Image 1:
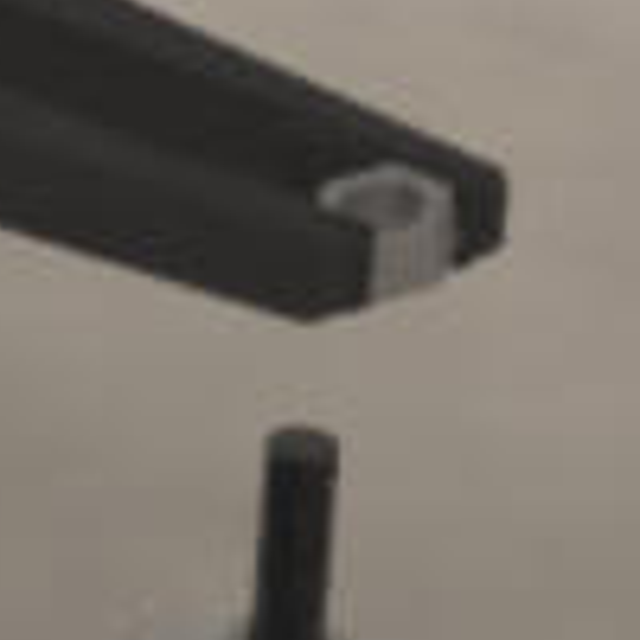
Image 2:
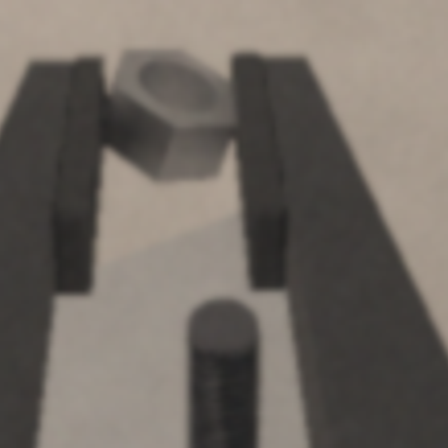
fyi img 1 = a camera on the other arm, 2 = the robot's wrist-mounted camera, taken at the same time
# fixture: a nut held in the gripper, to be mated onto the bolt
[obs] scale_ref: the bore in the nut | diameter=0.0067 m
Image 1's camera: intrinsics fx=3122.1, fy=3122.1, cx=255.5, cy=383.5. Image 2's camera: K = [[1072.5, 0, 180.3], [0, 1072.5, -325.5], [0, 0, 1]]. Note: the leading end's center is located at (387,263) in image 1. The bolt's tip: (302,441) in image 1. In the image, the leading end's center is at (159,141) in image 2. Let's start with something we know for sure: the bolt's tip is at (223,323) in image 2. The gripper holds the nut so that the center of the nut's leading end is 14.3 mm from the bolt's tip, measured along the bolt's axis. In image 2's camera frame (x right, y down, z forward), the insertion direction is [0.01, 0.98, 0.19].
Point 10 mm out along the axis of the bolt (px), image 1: (312,320)
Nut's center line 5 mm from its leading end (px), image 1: (379,208)
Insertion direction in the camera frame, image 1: [-0.07, 0.91, 0.42]
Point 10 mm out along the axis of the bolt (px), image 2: (223,212)
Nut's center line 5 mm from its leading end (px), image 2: (178,86)
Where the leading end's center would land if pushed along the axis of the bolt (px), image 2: (161,298)
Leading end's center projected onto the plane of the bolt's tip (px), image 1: (372,434)
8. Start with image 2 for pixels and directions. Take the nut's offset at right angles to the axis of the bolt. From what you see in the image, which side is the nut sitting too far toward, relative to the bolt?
The left
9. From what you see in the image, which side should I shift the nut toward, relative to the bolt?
The right
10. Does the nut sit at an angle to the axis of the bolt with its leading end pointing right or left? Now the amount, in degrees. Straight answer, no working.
Left, 18 degrees
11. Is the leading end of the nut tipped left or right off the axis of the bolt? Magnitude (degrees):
Left, 18 degrees
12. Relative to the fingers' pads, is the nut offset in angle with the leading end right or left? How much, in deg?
Left, 18 degrees
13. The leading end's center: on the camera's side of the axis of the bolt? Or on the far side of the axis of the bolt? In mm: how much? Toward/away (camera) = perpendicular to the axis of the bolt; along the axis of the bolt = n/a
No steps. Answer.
Far side, 2.7 mm
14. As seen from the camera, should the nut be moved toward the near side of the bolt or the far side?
near
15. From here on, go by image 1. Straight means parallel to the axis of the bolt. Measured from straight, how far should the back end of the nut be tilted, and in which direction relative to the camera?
15°, away from the camera
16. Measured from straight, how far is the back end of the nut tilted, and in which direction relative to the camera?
15°, toward the camera
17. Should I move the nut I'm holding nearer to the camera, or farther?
I should move it nearer.
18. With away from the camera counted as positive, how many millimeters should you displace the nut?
-2.1 mm
